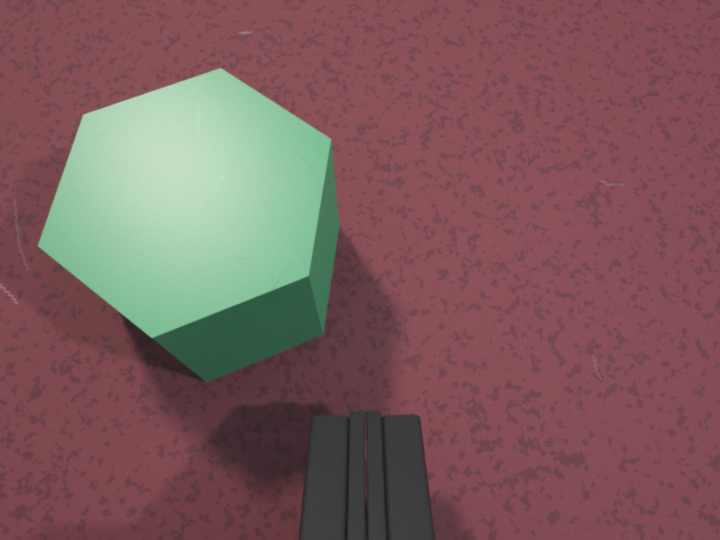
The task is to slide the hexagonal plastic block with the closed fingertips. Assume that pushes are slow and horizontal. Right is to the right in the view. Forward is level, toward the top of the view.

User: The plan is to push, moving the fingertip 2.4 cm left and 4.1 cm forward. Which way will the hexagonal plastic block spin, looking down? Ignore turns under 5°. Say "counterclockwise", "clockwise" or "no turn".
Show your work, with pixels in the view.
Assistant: The push goes from (365, 457) to (242, 237).
In the view, it goes mostly up.
The center of mass is at (213, 234). Projected to the push's height, it's at (219, 244).
The push's line passes right of the center of mass.
Pushing up, right of the center of mass, turns it counterclockwise.
Answer: counterclockwise
